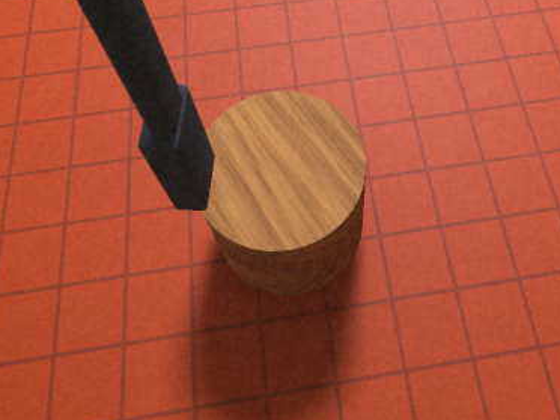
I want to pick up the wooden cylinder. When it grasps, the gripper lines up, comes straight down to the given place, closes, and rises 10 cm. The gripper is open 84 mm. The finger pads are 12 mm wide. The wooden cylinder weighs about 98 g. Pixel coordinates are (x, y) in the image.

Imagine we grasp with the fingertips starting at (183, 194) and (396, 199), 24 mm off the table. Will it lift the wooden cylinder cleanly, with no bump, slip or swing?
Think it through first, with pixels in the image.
Way in: clear.
The fingers overlap it by 32 mm from their tips.
Width at the pads: 60 mm
Once gripped, the pads press on it head-on.
Weight: about 98 g
Center of mass: (285, 195), 1 mm horizontally from the middle of where it's gripped
The pads can hold that.
Answer: Yes
